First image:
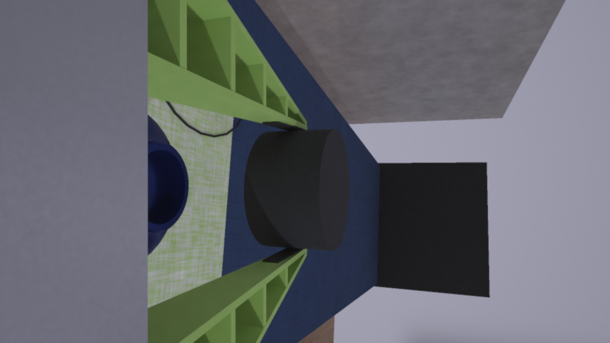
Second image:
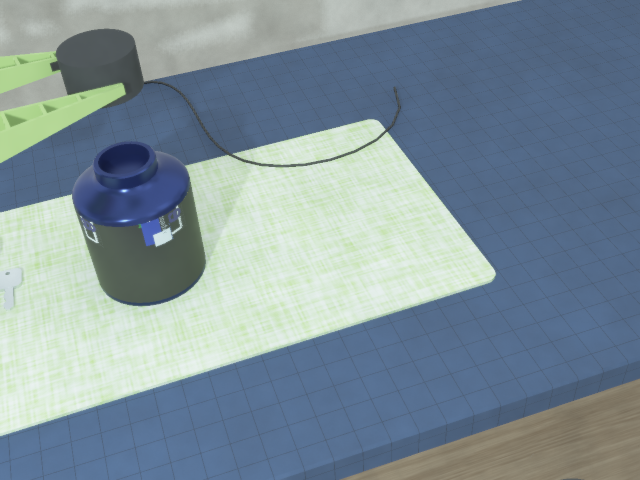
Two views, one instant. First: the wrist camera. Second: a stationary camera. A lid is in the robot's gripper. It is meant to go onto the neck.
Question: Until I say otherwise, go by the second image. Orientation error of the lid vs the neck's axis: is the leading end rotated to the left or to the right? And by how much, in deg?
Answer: 0°

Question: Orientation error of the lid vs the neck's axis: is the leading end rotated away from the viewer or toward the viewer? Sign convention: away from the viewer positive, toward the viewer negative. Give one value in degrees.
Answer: 0
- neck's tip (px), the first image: (162, 186)
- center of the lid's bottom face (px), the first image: (270, 188)
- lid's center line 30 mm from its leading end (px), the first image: (334, 189)
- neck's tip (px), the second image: (123, 158)
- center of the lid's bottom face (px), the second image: (106, 88)
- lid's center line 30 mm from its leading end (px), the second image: (95, 48)
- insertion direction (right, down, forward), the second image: [0.05, 0.74, 0.67]
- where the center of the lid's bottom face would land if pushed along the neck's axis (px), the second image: (124, 158)
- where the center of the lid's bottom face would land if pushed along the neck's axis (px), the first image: (162, 186)

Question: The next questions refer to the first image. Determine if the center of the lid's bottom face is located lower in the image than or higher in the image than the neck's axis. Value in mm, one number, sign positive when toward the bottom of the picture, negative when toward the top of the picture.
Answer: 0
